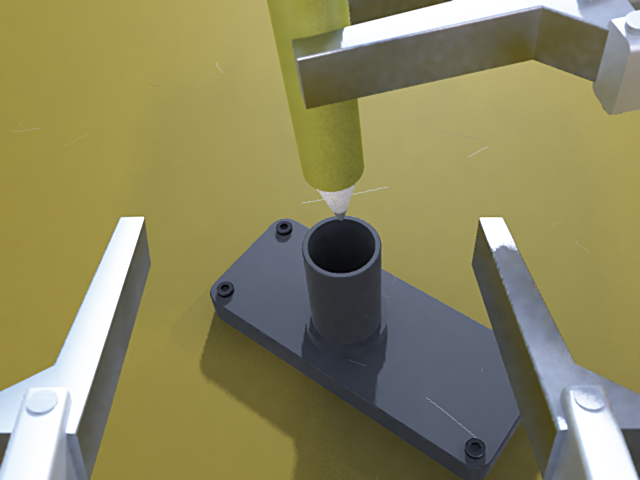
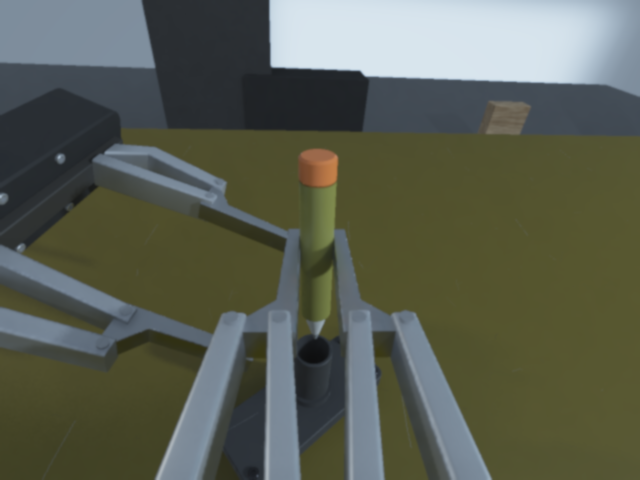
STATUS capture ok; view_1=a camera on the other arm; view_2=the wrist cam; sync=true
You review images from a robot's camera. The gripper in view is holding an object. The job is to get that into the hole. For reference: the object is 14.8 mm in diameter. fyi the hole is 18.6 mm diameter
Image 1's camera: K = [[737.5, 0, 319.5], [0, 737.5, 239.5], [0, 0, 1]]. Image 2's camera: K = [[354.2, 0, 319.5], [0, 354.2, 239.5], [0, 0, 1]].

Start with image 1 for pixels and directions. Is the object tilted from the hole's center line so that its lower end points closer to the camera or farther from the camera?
Farther
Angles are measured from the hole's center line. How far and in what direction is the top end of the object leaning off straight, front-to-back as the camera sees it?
3° toward the camera
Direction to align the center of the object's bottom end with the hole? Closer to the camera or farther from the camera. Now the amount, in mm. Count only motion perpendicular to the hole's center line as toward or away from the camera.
0.5 mm closer
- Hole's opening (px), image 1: (341, 245)
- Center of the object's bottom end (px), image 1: (341, 218)
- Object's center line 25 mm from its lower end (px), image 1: (331, 155)
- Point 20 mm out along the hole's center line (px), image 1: (337, 197)
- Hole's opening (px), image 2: (313, 349)
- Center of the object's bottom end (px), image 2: (315, 338)
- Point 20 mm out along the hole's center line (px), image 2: (315, 326)
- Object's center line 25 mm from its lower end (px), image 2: (315, 304)
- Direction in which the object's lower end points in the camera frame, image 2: [-0.02, 0.82, 0.57]
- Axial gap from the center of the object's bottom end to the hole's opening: 11.0 mm
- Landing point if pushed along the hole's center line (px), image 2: (314, 350)
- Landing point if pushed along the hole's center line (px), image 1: (342, 243)
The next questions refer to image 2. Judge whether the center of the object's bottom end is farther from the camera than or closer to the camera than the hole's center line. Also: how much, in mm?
0.5 mm closer
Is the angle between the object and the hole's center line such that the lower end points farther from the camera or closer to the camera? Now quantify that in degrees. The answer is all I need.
3° closer
